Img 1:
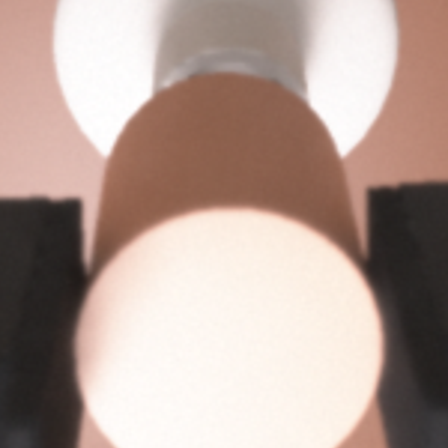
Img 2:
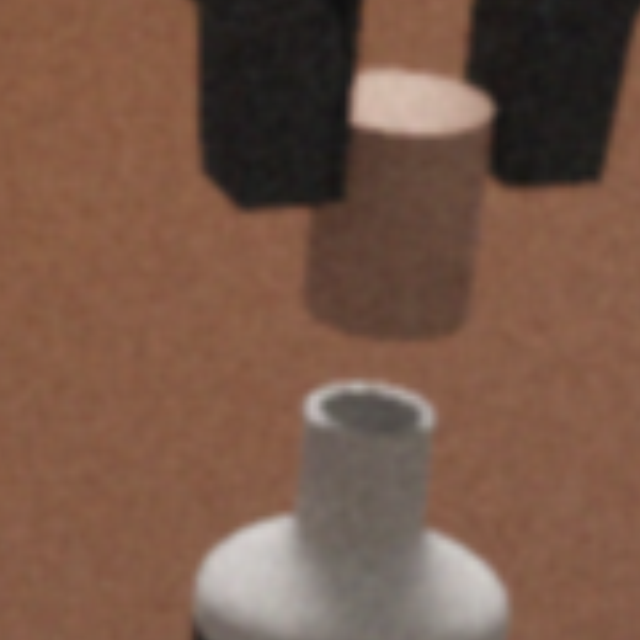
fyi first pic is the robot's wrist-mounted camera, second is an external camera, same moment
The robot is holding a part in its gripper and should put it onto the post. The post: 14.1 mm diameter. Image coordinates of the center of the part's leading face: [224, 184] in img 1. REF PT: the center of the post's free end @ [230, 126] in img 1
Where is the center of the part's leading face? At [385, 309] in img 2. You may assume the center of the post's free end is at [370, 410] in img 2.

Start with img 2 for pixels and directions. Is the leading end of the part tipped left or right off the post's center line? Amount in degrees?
0 deg
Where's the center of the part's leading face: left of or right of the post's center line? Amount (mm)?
right, 0.7 mm
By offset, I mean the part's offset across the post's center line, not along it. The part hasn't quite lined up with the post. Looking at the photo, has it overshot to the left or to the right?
It has overshot to the right.
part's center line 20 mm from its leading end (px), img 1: [228, 317]
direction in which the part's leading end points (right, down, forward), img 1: [-0.04, -0.19, 0.98]
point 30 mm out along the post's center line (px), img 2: [394, 154]
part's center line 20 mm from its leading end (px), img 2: [402, 137]
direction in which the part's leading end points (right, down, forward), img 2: [-0.05, 0.93, 0.36]
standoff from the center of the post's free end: 11.9 mm
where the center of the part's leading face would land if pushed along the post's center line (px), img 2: [376, 410]
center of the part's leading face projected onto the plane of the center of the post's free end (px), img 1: [222, 126]
